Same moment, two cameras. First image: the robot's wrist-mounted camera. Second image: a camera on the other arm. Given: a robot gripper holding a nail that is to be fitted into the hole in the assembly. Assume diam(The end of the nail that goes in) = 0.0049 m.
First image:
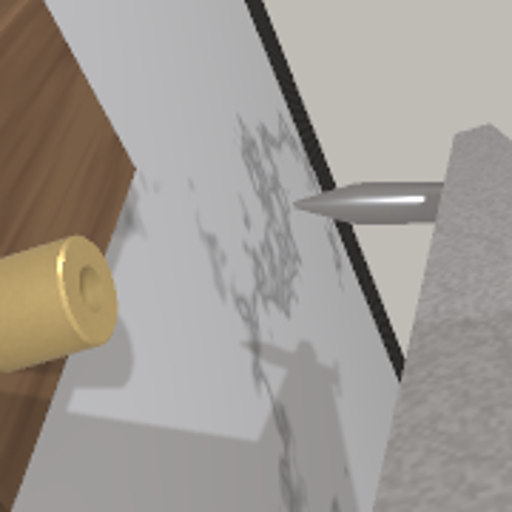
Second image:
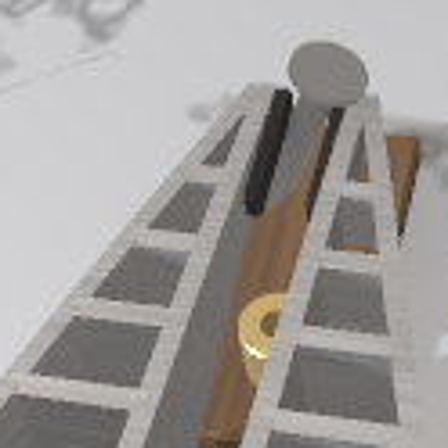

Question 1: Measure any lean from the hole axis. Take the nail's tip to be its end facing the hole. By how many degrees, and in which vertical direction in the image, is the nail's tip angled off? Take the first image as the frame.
16° up
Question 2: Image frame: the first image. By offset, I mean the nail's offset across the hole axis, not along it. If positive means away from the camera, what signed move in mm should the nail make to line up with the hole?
-4.0 mm
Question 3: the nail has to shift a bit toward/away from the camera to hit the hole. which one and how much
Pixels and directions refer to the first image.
toward, 4.0 mm
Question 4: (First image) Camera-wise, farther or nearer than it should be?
Farther
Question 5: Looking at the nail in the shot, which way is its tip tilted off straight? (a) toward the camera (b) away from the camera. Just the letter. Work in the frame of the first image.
a
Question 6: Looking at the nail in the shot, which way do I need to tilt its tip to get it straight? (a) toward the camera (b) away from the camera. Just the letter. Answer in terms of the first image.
b
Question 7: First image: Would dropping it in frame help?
Yes
